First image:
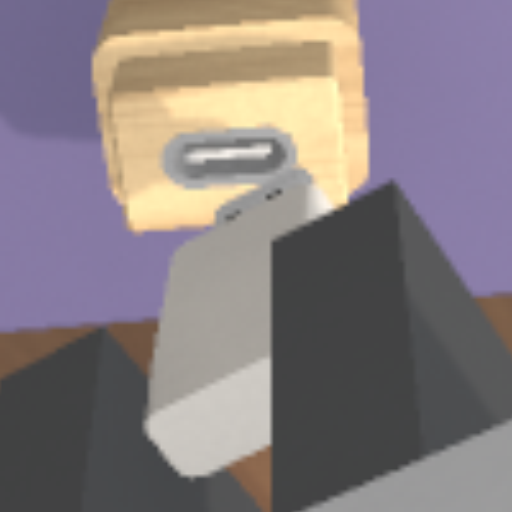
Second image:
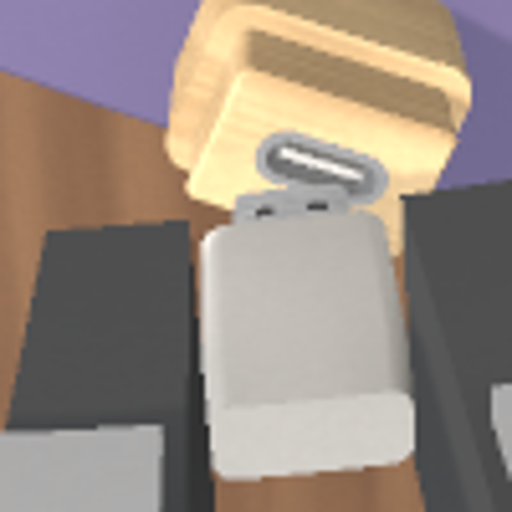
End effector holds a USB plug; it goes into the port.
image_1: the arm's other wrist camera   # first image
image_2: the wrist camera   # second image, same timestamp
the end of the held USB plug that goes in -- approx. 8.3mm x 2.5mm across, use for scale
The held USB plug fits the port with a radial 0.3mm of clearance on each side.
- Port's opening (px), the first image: (229, 157)
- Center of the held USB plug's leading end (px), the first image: (264, 198)
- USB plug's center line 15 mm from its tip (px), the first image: (253, 302)
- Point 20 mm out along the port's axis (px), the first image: (219, 283)
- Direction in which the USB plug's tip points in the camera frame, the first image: [0.08, -0.60, 0.80]
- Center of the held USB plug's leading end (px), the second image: (290, 200)
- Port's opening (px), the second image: (322, 169)
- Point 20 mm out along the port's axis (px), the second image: (330, 316)
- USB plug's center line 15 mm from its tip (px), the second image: (301, 315)
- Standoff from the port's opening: 6.9 mm
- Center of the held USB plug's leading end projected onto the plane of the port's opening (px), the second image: (289, 155)
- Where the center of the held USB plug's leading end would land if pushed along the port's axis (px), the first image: (265, 158)
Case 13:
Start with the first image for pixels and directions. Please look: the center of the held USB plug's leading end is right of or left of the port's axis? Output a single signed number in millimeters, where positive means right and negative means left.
+2.9
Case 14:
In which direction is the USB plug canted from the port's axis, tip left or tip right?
Right
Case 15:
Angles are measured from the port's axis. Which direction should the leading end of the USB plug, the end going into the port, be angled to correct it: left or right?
left
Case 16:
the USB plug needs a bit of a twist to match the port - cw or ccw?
cw
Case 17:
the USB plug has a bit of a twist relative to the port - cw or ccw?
ccw
